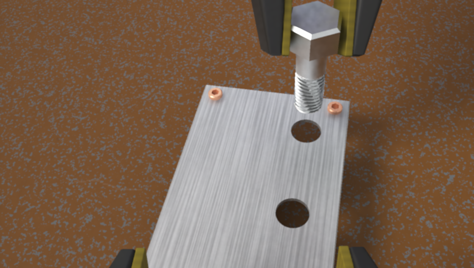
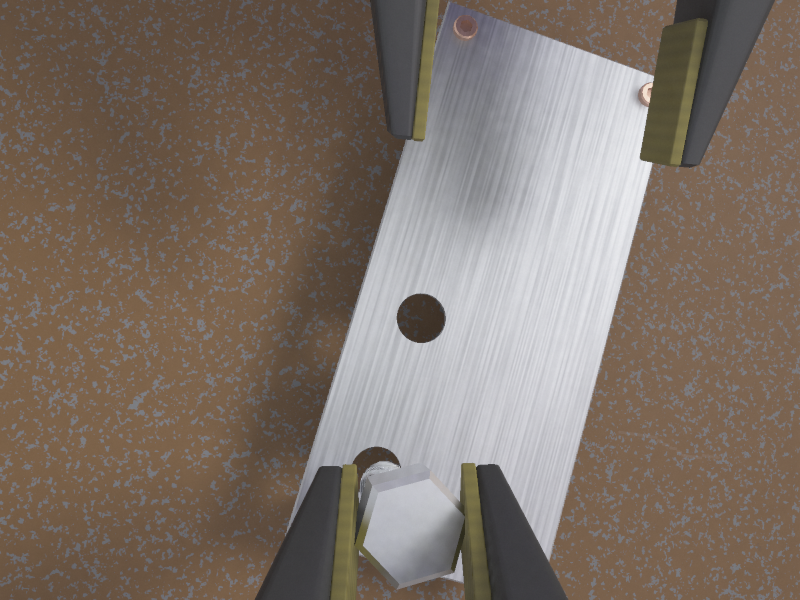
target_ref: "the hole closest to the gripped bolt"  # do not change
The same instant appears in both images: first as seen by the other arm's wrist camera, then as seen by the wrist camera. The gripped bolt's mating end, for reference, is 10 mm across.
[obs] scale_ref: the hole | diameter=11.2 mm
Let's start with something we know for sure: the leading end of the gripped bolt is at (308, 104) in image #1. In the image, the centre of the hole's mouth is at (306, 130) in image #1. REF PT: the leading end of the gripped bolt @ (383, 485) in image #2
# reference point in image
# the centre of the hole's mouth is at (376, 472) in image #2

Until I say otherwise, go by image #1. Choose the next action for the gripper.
It's lined up and straight, so slide it straight in.
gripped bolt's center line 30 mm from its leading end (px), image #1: (313, 37)
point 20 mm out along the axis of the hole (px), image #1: (309, 93)
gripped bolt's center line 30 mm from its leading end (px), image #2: (406, 519)
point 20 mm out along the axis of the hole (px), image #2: (387, 489)
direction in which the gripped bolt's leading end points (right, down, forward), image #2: [-0.14, 0.08, 0.99]
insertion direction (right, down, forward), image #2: [-0.14, 0.08, 0.99]
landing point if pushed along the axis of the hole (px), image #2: (375, 473)
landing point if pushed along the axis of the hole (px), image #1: (306, 130)
